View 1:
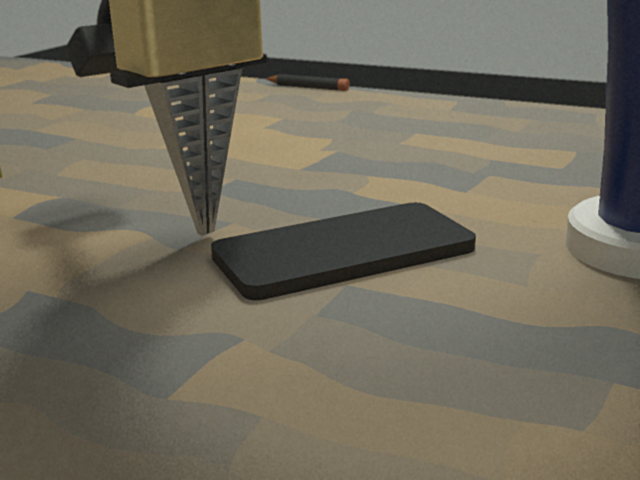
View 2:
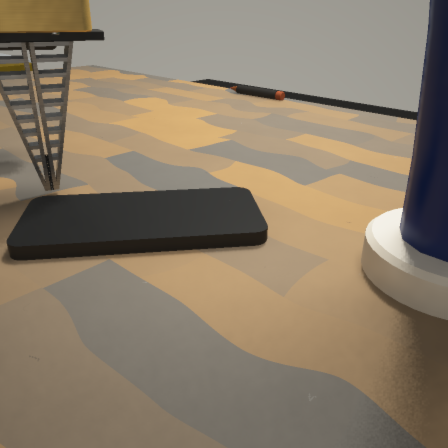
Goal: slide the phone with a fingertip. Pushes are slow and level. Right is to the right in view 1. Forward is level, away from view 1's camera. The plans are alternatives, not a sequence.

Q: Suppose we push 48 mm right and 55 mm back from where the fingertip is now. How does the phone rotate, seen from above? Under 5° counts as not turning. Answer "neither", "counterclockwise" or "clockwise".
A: counterclockwise

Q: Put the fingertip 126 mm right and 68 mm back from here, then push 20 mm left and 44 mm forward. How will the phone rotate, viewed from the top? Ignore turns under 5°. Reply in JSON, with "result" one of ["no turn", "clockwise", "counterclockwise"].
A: {"result": "counterclockwise"}

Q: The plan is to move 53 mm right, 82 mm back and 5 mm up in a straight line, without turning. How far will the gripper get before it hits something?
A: About 22 mm

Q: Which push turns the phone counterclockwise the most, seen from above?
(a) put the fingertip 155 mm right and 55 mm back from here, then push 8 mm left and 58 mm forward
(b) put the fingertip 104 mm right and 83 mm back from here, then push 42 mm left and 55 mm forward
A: (a)

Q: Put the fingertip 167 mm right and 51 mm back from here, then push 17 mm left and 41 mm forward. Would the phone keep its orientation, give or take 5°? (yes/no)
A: no
